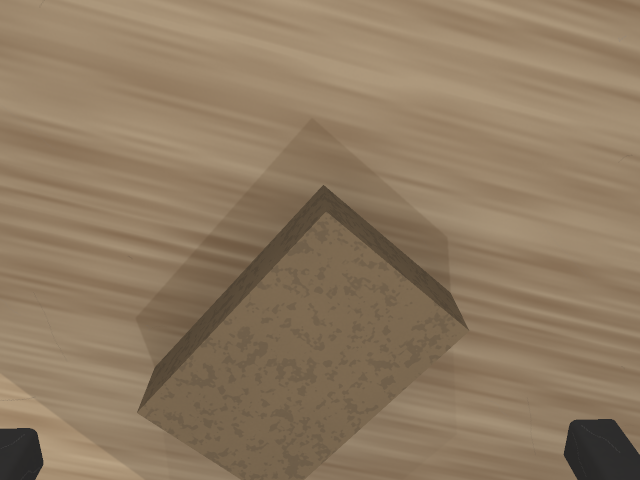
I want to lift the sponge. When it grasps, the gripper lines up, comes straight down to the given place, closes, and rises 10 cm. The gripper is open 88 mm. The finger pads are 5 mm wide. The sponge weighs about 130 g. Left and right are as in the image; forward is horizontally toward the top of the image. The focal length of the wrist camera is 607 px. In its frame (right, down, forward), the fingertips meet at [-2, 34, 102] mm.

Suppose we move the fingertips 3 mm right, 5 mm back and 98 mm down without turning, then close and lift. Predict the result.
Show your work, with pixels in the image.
Open fingertips: [177, 244] and [452, 242]
Their height above the table: 15 mm
Way in: clear.
The fingers overlap it by 11 mm from their tips.
They meet a corner or a slope.
That's too steep for friction to hold.
Answer: It slips out as the fingers close.
